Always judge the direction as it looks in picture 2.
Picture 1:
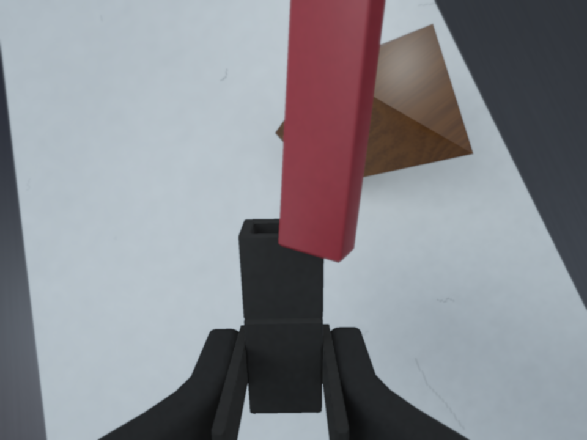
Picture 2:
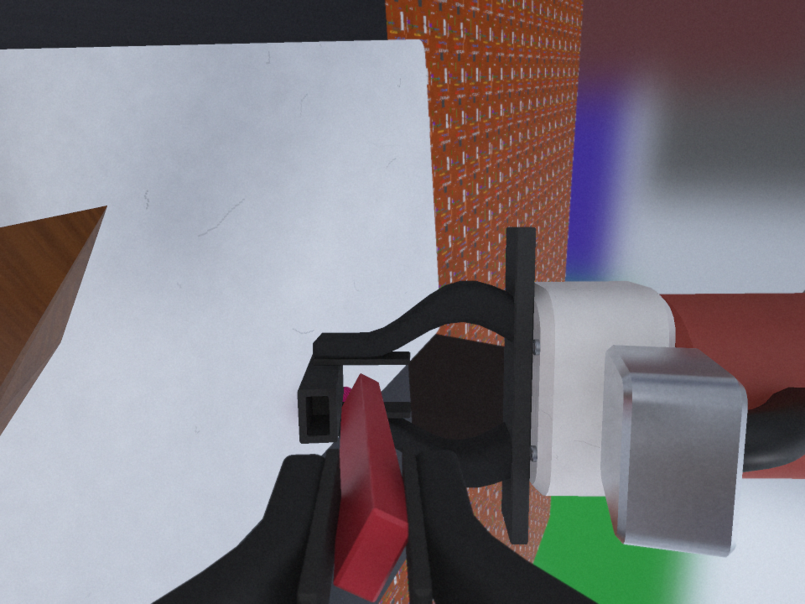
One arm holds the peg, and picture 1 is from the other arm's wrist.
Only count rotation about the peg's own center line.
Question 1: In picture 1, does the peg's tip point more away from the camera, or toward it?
Away
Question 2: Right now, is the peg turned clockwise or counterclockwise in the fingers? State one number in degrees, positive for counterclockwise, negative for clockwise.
-29
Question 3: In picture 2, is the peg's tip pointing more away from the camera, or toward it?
Away
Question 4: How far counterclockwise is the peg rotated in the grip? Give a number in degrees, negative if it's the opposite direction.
-29
